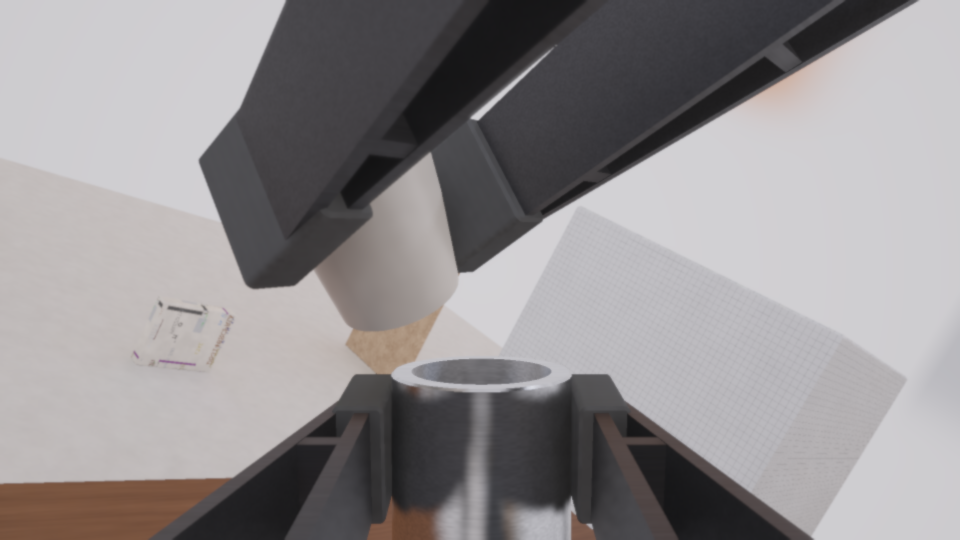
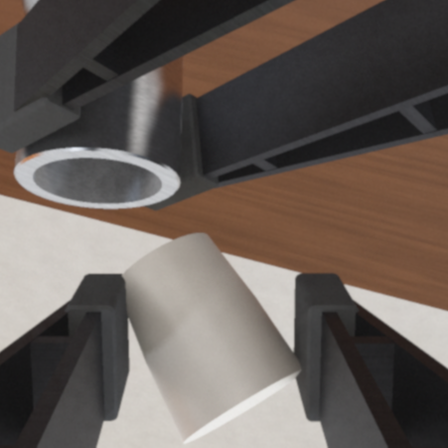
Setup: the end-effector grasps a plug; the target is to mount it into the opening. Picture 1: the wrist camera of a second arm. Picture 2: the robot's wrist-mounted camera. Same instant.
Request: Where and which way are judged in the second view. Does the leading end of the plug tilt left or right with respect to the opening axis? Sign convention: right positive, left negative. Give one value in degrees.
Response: -30

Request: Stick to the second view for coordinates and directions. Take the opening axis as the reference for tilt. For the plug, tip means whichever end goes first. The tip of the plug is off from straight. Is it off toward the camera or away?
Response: away

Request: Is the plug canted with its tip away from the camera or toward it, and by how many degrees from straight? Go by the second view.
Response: Tip away from the camera, 7°

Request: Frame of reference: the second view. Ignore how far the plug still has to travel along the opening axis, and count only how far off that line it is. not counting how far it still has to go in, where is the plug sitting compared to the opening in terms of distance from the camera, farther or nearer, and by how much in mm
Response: farther, 5.9 mm

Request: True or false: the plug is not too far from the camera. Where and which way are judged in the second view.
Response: False
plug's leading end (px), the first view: (400, 294)
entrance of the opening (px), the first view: (481, 370)
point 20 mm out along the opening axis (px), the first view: (481, 255)
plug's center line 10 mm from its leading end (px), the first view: (380, 242)
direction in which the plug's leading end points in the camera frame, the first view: [0.27, 0.84, 0.47]
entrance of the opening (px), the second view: (98, 182)
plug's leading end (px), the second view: (163, 263)
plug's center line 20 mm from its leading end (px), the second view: (215, 354)
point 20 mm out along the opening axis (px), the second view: (90, 286)
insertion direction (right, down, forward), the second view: [0.02, -0.93, 0.36]
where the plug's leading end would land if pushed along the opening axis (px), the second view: (165, 196)
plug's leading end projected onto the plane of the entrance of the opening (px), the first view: (400, 376)
